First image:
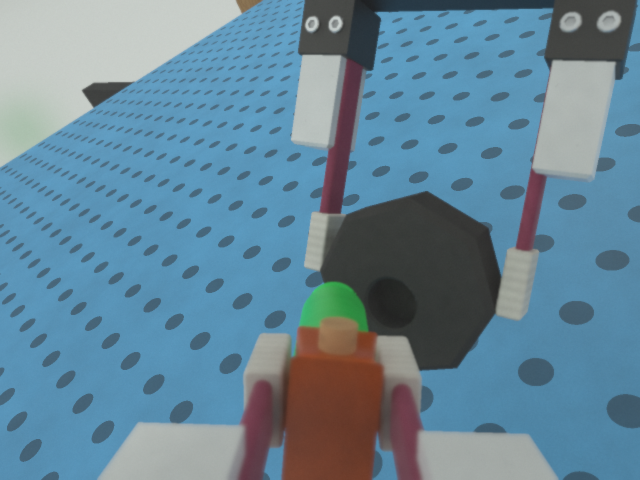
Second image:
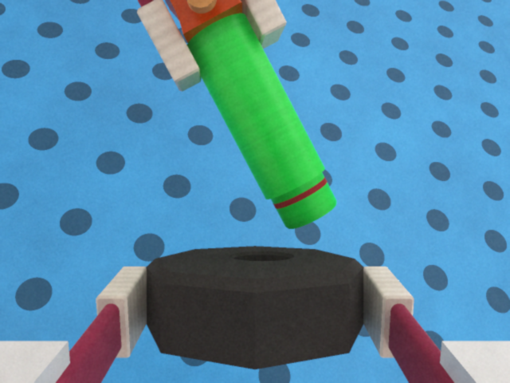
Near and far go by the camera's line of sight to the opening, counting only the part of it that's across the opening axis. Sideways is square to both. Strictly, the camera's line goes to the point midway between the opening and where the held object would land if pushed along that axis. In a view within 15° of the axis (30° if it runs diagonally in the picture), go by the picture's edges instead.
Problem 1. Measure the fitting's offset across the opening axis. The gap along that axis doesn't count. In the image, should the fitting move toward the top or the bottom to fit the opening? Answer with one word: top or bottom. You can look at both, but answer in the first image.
bottom
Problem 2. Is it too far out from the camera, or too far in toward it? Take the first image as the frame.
Too far out from the camera, 9.2 mm.
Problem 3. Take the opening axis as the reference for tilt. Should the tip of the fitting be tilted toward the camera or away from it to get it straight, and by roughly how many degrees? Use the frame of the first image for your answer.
Toward the camera, 25°
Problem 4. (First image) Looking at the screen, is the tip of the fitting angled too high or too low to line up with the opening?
Too high
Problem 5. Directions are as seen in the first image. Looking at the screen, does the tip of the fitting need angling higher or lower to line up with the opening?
Lower
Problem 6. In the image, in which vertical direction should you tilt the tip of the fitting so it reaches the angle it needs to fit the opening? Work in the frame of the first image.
Down
